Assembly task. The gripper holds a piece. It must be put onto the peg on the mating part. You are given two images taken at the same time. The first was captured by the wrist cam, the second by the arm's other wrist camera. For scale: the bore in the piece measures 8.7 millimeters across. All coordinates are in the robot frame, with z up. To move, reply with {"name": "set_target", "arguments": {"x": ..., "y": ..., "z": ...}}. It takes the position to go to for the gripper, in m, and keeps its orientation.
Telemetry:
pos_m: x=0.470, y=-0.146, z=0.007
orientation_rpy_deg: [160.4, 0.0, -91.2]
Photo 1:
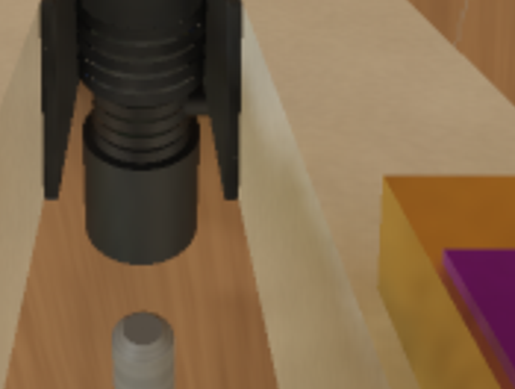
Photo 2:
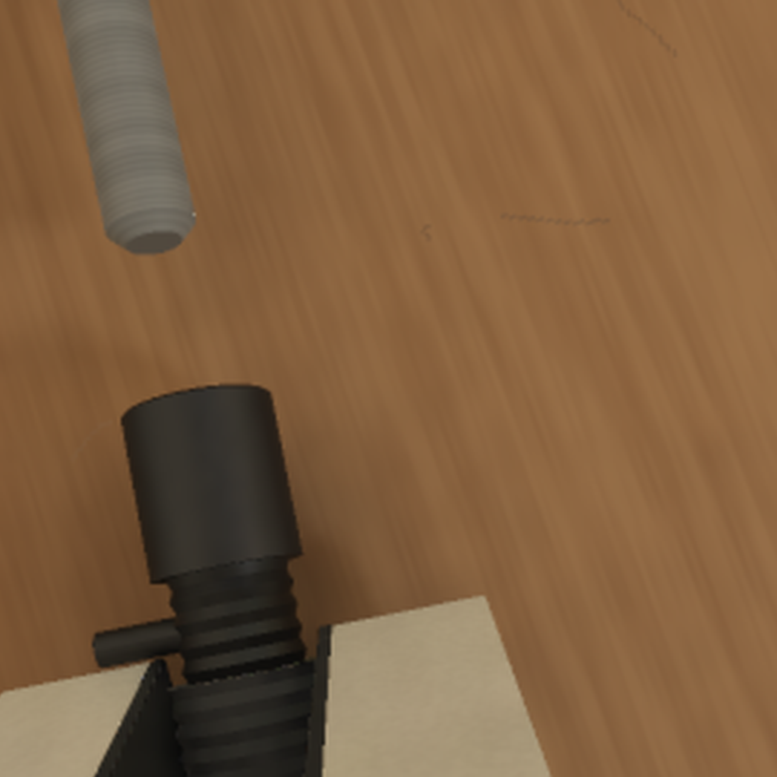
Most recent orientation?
[160.4, 0.0, -91.2]
